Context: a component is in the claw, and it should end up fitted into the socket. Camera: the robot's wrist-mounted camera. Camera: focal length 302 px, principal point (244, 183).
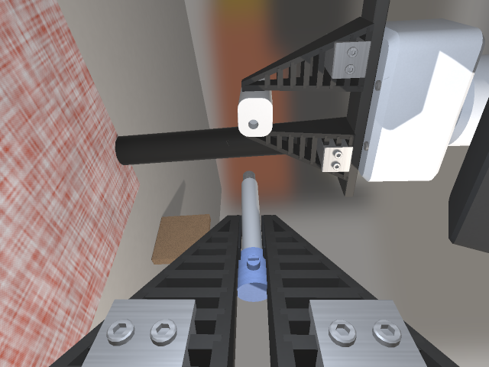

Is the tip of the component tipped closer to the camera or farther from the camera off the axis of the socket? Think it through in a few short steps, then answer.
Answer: If it were straight, the component would be seen about 33° from end-on
It's seen about 39° from end-on
Its rear end leans 39 - 33 = 6° farther from the camera, so its tip points closer to the camera
Answer: closer
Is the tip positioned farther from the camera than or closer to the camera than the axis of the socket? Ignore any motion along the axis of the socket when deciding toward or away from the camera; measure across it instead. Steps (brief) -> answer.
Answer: Tip at (249, 175), socket at (253, 124)
Gap along the axis ≈ 47.8 mm
Pushed straight in, it lands at (251, 129)
Its miss has a component of 5.0 px farther from the camera
Scale that way ≈ 1.63 px/mm
Offset = 5.0 / 1.63 = 3.1 mm
Answer: farther
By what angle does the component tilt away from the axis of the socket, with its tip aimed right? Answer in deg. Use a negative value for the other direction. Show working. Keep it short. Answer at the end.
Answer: Tip at (249, 175)
50 mm back along its center line: (253, 274)
If it were straight, that would be at (243, 264)
The difference has a component of 10.8 px right
At about 3.2 px/mm, that's 10.8 / 3.2 = 3.4 mm
Its rear end leans asin(3.4 / 50) = 4° that way, so its tip points left
Answer: -4
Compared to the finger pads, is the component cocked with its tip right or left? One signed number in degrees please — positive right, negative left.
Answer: -2
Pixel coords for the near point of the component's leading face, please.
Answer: (249, 170)
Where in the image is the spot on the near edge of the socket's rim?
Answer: (253, 119)
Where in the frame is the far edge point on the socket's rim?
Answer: (253, 129)
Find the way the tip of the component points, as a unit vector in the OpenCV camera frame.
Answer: [-0.02, -0.65, 0.76]
